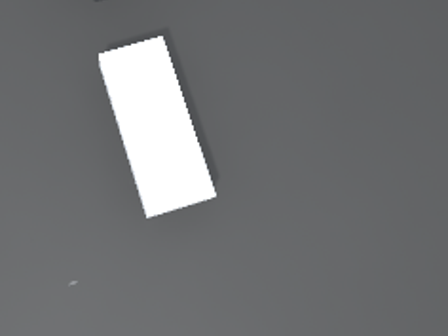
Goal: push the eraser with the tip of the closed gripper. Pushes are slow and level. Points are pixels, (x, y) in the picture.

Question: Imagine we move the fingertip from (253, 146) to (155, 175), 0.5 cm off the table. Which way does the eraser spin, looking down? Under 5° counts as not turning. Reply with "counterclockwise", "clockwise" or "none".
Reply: clockwise
